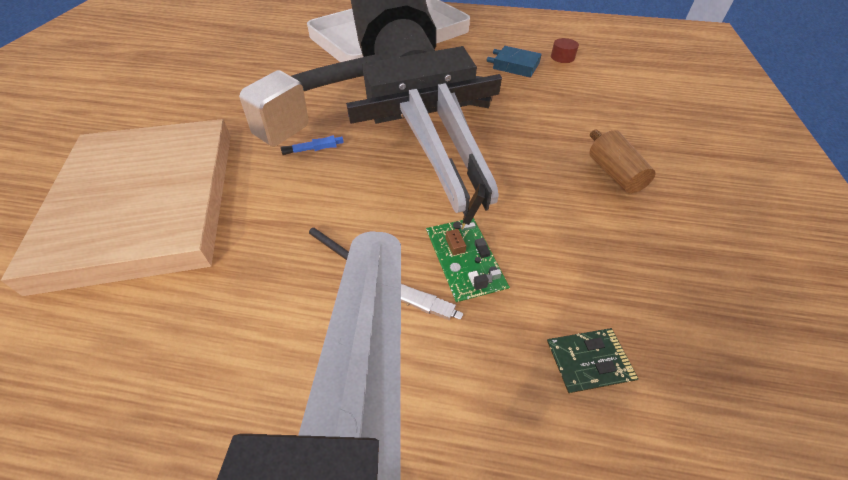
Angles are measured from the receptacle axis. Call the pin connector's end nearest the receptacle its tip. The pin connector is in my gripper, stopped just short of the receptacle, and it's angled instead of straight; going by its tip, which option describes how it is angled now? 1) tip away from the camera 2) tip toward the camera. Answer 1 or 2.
2
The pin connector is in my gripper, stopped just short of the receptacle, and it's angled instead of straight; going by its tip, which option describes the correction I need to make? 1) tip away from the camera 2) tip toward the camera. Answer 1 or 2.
1
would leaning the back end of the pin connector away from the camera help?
no
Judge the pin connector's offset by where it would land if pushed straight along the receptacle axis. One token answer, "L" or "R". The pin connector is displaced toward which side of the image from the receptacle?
R
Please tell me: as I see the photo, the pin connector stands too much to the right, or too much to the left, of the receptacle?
Too much to the right
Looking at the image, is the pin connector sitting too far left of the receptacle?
No
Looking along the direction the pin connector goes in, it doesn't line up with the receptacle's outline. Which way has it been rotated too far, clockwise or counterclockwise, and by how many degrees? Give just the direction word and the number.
clockwise 29
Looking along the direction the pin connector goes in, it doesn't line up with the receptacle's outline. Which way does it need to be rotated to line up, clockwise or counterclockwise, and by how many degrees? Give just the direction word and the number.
counterclockwise 29
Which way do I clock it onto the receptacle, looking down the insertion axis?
Counterclockwise
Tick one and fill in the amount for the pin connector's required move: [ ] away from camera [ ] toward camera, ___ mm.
Away from camera, 1.8 mm
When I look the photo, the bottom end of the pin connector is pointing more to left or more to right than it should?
left
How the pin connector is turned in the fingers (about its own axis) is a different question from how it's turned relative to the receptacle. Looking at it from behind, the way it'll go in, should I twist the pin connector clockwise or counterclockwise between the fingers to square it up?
counterclockwise
